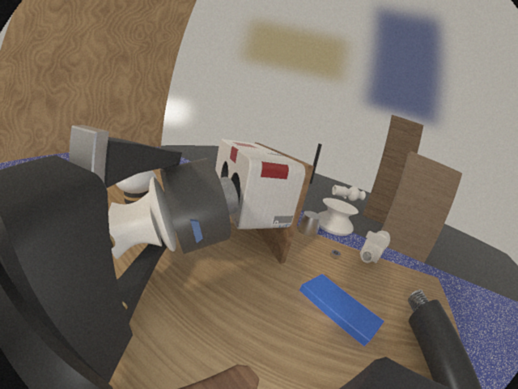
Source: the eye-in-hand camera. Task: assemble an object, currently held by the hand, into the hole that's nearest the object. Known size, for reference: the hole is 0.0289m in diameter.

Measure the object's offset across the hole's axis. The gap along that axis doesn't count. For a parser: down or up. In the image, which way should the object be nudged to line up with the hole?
up

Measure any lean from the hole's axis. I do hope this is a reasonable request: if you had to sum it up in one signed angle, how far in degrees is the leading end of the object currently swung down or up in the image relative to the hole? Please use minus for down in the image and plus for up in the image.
+17.1°

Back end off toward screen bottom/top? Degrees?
Toward screen bottom, 17.1°

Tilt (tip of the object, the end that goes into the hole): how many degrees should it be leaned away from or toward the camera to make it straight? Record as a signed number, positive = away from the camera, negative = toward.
-3.3°

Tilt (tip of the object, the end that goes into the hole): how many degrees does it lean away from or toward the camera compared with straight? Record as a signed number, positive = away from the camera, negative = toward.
3.3°

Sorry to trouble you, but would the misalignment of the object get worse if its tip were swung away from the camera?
Yes
